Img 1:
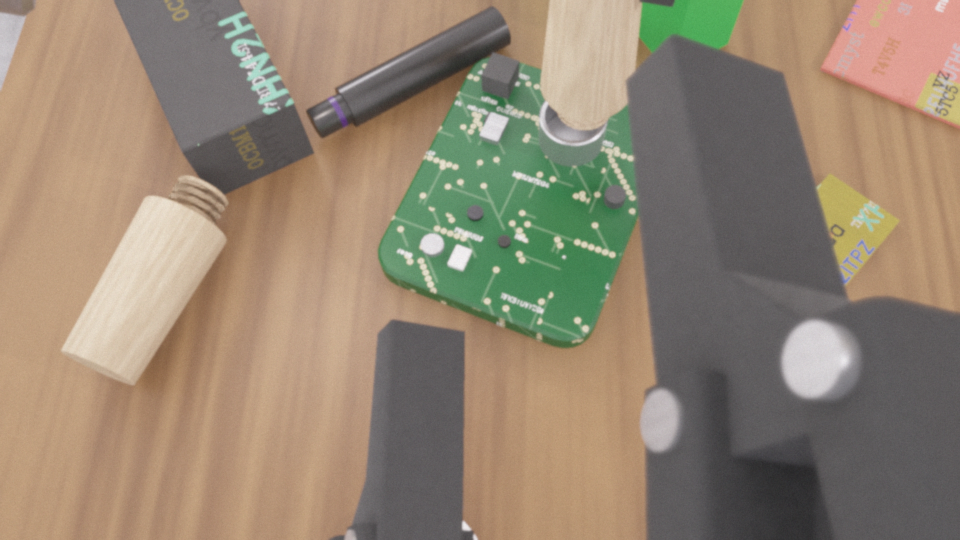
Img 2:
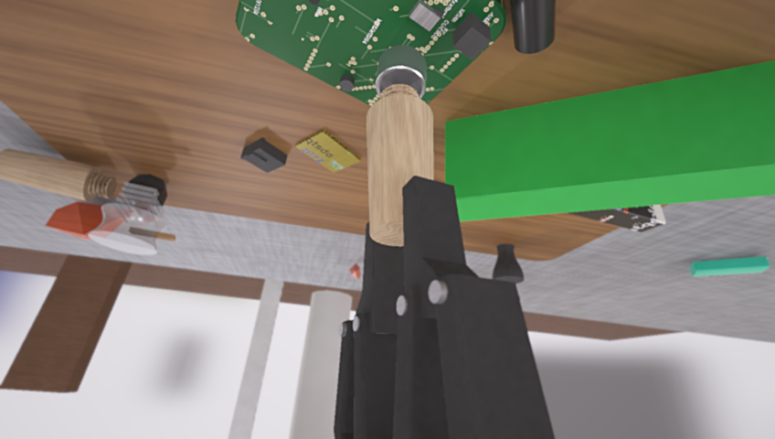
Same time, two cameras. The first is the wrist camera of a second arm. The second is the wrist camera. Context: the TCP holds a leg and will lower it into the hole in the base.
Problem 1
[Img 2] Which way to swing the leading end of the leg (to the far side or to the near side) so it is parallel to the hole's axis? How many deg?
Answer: 0°

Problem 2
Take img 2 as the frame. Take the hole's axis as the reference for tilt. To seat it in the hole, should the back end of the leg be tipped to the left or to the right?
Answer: left

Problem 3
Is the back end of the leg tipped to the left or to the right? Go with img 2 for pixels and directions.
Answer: right

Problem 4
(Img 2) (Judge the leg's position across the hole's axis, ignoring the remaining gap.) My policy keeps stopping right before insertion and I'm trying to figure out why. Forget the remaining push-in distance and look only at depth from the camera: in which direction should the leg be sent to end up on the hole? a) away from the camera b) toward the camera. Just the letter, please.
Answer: b

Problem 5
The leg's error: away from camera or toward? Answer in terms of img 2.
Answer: Away from the camera.

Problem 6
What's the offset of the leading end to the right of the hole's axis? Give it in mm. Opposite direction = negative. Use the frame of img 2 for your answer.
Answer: -0.2
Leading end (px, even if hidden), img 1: [583, 109]
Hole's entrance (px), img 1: [573, 115]
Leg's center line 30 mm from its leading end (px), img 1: [592, 34]
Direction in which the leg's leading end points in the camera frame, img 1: [0.04, 0.47, 0.88]
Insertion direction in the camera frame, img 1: [0.04, 0.41, 0.91]
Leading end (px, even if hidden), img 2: [399, 98]
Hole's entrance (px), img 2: [400, 88]
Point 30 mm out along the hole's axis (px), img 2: [395, 150]
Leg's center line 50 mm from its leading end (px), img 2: [401, 211]
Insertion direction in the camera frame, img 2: [0.07, -0.90, 0.44]
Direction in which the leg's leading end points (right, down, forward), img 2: [0.00, -0.90, 0.43]
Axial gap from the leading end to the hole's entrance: 2.7 mm
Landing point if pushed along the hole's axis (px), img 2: [399, 93]
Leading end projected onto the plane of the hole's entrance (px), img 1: [583, 115]
